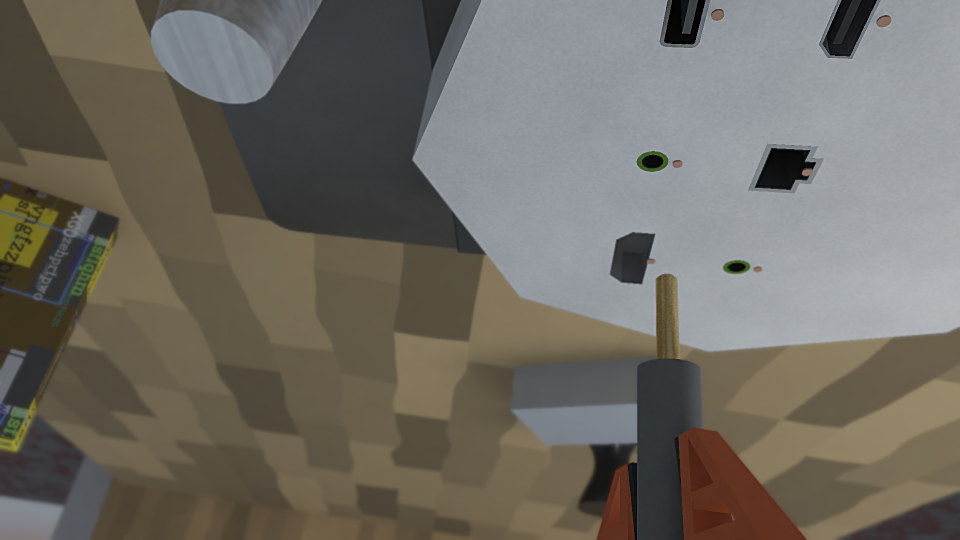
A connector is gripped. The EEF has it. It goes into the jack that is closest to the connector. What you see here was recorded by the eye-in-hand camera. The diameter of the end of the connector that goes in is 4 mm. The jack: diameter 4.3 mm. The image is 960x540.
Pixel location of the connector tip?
(666, 276)
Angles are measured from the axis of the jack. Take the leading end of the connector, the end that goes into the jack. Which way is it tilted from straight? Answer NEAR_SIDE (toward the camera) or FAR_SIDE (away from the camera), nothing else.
NEAR_SIDE
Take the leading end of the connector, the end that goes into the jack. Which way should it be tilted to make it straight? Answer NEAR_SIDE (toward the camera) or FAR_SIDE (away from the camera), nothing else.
FAR_SIDE
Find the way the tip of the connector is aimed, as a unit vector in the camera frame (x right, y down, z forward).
[0.10, -0.89, 0.45]
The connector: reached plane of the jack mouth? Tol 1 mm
No
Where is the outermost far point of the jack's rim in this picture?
(652, 168)
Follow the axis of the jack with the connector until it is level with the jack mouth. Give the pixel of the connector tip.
(665, 166)
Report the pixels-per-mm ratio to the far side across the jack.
3.2
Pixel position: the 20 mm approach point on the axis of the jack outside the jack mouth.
(652, 242)
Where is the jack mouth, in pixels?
(652, 161)
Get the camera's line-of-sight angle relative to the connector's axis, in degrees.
63
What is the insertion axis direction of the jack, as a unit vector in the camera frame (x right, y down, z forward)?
[0.13, -0.84, 0.52]
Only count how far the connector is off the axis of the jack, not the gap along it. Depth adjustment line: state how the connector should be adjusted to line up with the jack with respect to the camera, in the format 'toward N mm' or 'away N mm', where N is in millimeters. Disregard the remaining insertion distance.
toward 1.8 mm
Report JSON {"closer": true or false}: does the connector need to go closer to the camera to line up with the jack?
{"closer": true}
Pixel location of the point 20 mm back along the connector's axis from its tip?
(668, 380)
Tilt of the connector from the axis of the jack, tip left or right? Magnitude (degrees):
1° left
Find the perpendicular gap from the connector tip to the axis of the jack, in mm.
3.1
